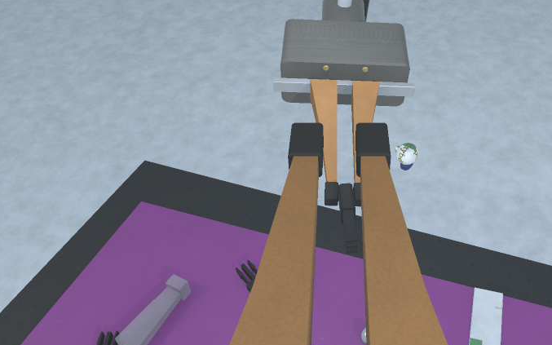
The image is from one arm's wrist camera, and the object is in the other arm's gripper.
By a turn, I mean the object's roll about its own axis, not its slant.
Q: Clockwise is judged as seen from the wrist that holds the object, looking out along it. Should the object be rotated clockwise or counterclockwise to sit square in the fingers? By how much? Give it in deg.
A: Counterclockwise, 5 degrees
